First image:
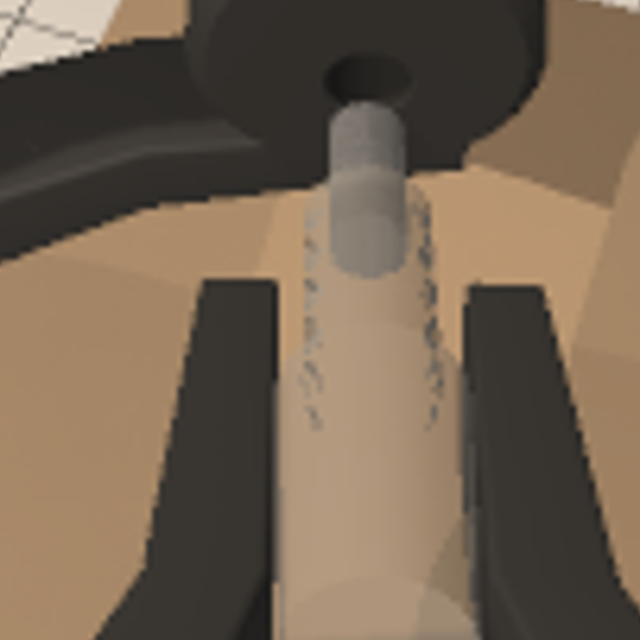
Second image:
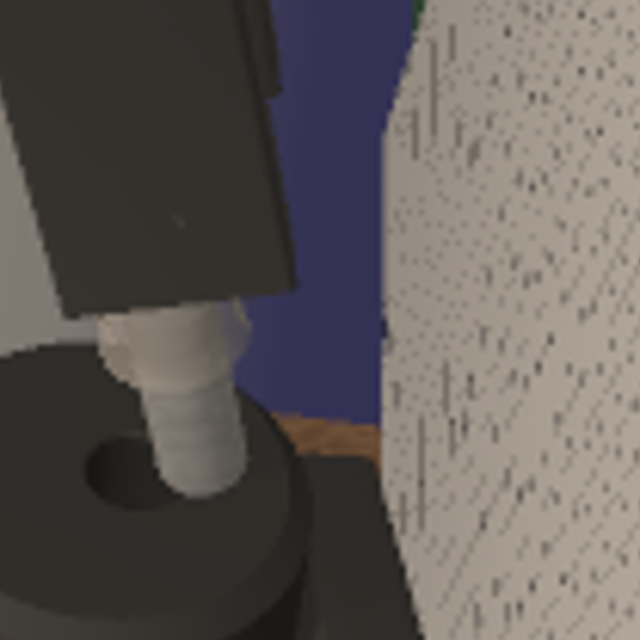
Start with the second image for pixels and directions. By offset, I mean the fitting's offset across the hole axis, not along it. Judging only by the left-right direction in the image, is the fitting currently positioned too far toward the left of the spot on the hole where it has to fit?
No
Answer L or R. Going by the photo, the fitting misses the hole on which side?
R
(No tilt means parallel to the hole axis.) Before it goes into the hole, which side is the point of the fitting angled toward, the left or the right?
It's angled toward the right.
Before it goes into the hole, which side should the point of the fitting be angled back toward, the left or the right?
It should be angled back toward the left.
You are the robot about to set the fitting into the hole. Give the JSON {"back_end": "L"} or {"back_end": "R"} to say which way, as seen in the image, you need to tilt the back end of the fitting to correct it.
{"back_end": "R"}
